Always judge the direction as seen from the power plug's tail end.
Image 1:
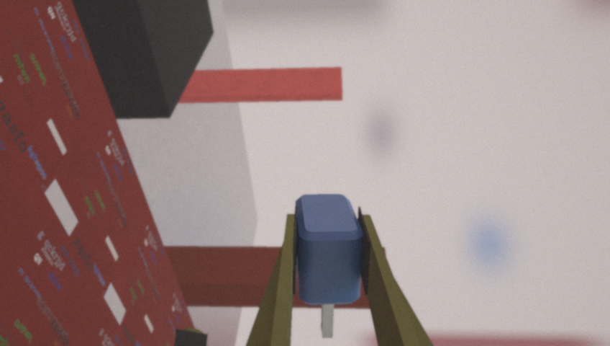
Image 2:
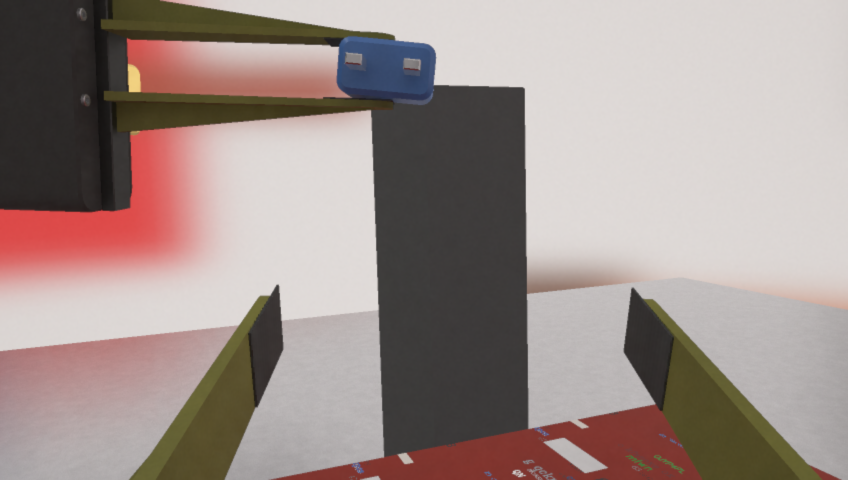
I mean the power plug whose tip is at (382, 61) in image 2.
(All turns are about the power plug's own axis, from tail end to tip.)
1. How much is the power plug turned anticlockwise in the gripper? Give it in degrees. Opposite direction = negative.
4

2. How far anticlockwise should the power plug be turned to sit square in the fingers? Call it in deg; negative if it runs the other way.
-4

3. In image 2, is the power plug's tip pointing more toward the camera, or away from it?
Toward
